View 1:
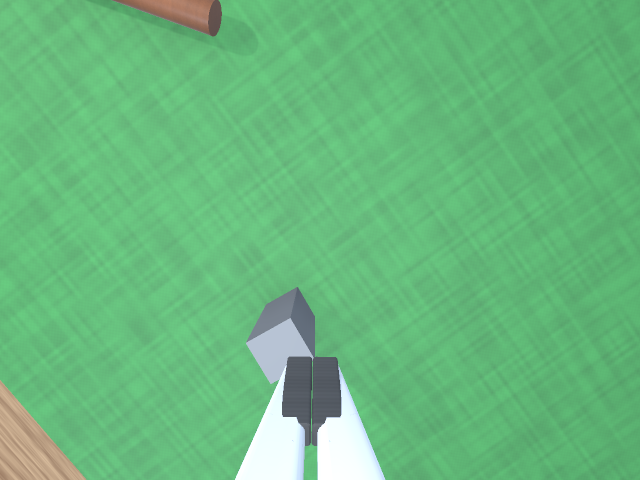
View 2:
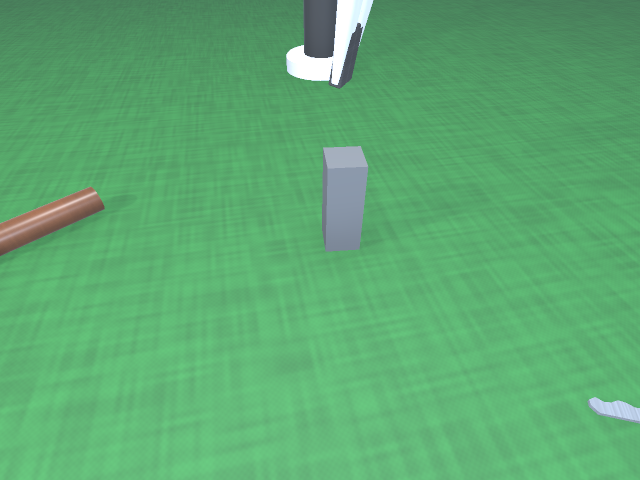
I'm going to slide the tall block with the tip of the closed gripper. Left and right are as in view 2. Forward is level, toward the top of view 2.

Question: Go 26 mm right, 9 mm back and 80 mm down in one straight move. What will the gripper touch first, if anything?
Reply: The tall block
